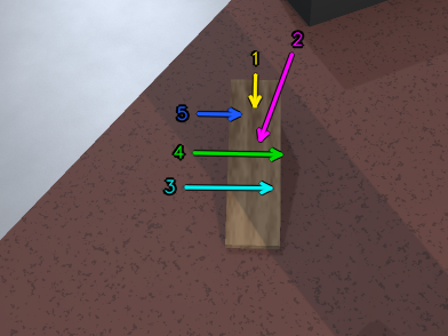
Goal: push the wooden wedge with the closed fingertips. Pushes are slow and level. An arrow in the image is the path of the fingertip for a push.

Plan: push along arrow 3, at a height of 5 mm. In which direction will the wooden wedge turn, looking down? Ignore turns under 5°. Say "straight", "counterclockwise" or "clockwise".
counterclockwise
